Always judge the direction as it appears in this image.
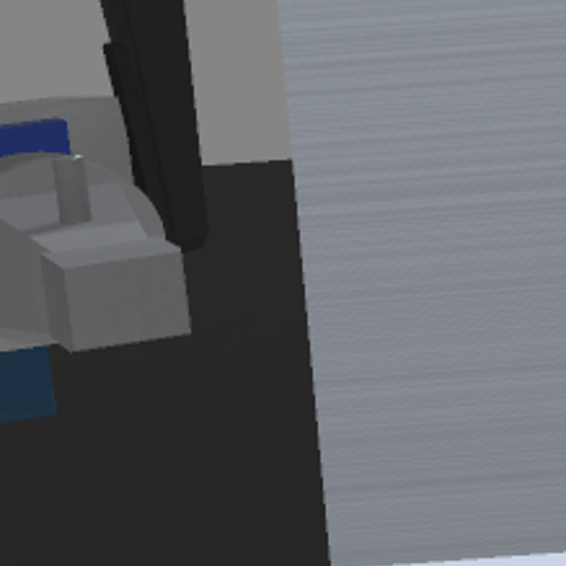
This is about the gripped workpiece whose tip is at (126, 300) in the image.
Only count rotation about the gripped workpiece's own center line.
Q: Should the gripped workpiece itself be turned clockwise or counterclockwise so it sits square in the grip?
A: Counterclockwise
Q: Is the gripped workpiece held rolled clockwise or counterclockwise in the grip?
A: Clockwise
